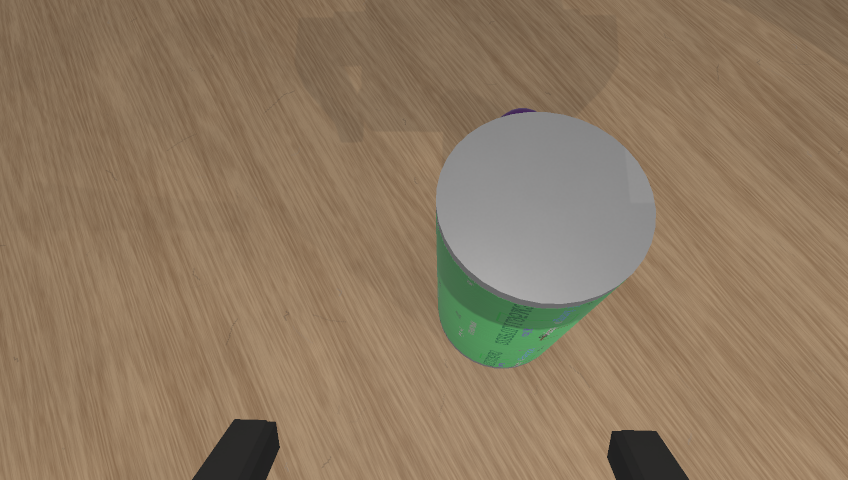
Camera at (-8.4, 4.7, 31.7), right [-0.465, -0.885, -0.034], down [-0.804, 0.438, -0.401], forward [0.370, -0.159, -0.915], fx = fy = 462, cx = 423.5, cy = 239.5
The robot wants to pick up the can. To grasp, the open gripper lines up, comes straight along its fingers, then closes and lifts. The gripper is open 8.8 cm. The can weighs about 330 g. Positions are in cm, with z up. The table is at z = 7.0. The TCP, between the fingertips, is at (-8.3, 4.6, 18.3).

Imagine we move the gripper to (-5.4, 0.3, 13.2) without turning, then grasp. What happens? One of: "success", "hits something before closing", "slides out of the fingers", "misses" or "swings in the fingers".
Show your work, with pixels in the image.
Open fingertips: (391, 313) and (610, 317)
Their height above the table: 6.2 cm
Way in: clear.
The fingers overlap it by 2.1 cm from their tips.
They meet a corner or a slope.
That's too steep for friction to hold.
Answer: slides out of the fingers
